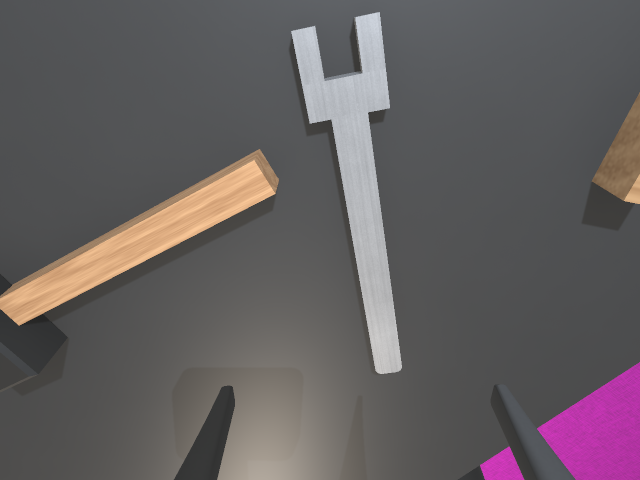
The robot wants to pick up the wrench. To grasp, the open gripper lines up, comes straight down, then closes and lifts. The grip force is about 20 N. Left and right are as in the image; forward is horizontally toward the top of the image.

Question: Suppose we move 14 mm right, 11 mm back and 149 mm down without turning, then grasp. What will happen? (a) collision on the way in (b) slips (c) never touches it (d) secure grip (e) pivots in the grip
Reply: d
